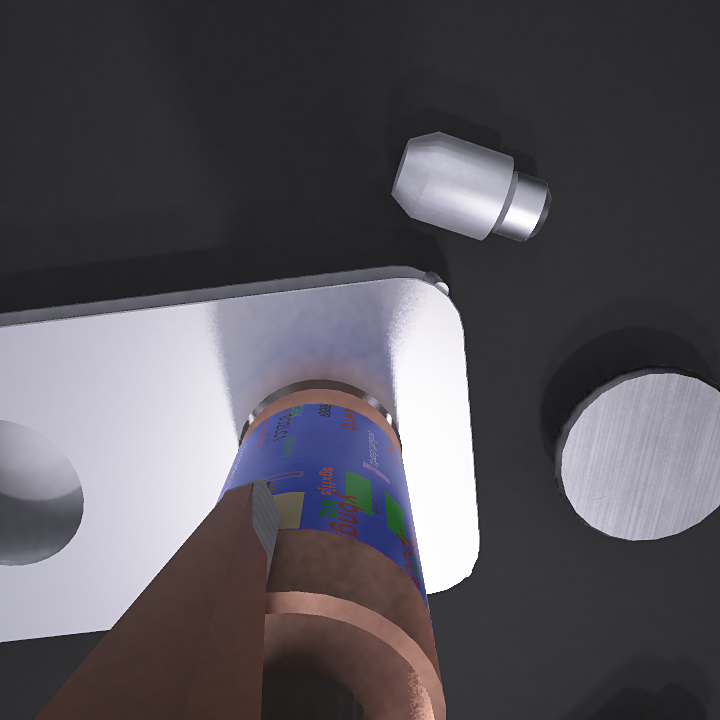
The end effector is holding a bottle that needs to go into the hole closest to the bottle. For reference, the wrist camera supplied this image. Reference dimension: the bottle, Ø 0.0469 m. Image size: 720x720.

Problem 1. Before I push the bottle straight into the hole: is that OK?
Yes. It's lined up and straight, so guide it straight in.
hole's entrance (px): (320, 457)
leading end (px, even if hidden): (321, 463)
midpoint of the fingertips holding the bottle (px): (316, 630)
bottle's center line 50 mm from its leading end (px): (310, 566)
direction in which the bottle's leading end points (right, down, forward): [-0.02, -0.28, 0.96]
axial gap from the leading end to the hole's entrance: 3.2 mm
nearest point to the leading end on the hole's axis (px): (320, 462)
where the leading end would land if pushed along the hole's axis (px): (321, 458)
